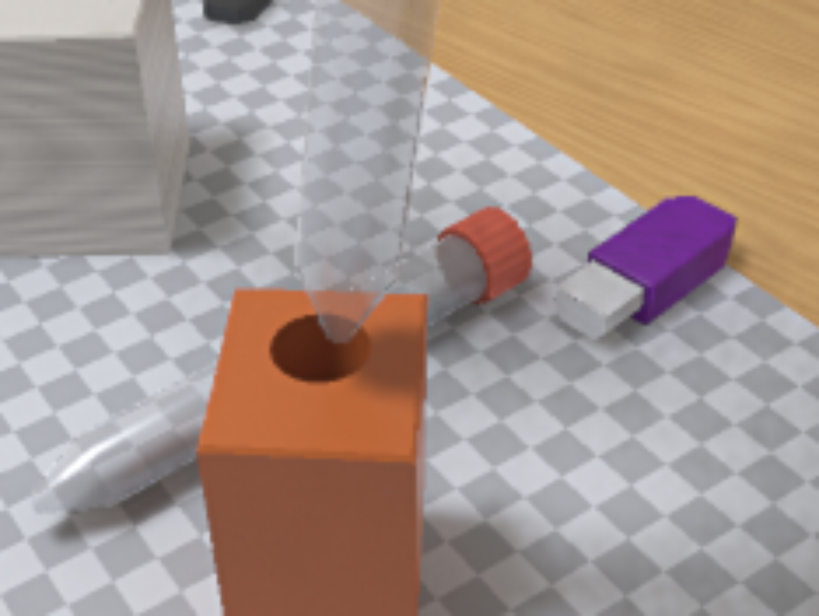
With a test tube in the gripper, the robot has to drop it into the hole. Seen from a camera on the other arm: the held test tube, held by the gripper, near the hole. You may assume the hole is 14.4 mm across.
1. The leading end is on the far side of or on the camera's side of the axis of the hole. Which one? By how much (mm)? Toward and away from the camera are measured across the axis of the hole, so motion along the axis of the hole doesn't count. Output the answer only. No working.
Camera's side, 3 mm

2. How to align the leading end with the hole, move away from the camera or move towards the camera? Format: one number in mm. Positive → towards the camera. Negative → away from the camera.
-3

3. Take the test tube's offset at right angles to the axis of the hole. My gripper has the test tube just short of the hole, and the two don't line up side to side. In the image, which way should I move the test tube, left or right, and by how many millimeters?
Left, 3 mm

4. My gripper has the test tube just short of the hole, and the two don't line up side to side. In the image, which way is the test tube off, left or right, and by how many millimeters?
Right, 3 mm

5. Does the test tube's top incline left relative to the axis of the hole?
No

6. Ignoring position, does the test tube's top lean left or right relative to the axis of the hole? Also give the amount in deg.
Right, 6.8 degrees
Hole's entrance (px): [320, 347]
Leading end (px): [339, 334]
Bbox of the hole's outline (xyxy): [269, 313, 371, 383]
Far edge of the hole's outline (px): [319, 313]
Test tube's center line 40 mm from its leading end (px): [368, 77]
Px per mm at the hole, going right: 7.1
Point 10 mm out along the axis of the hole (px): [317, 293]
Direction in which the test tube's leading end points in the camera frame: [-0.07, 0.72, 0.69]
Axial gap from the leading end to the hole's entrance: 5 mm
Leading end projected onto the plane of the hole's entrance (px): [340, 358]
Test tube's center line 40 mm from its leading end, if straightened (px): [327, 77]
